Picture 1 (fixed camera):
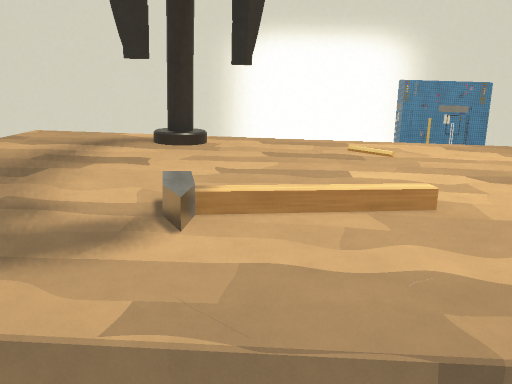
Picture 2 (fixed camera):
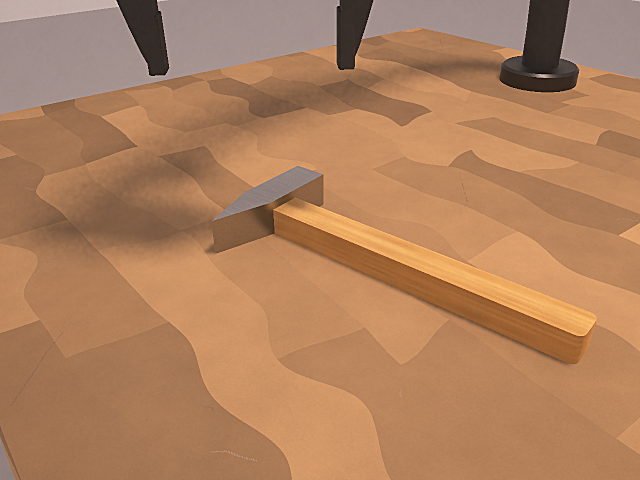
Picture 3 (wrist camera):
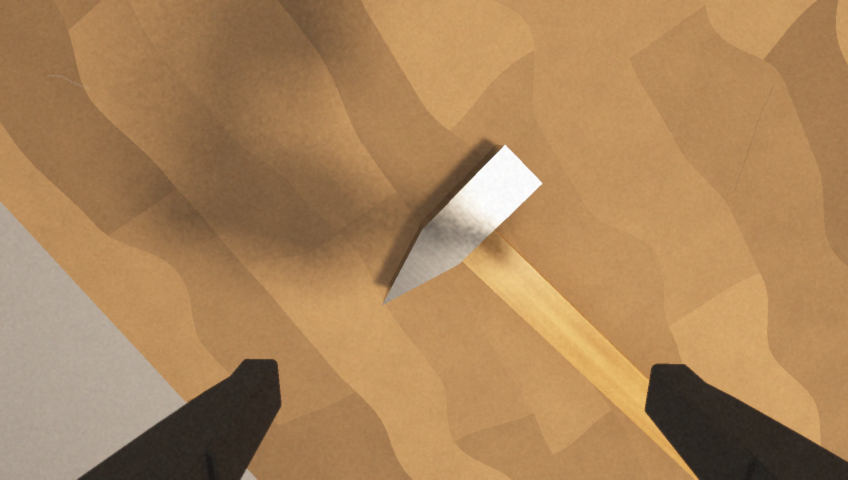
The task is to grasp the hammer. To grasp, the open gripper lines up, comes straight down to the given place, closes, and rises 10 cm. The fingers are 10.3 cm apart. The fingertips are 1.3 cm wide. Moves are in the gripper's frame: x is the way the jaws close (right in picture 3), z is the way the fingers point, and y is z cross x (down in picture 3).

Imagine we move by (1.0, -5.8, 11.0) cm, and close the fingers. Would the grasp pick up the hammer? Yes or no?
No

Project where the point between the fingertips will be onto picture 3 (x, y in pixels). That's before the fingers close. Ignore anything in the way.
(468, 158)

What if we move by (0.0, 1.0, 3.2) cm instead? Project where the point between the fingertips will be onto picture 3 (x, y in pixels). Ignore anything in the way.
(454, 356)

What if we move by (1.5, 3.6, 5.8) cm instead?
(483, 377)

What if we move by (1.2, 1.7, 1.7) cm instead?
(493, 401)

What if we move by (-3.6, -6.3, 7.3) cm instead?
(367, 149)

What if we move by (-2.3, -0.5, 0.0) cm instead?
(382, 370)

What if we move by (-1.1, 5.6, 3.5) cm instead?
(423, 455)
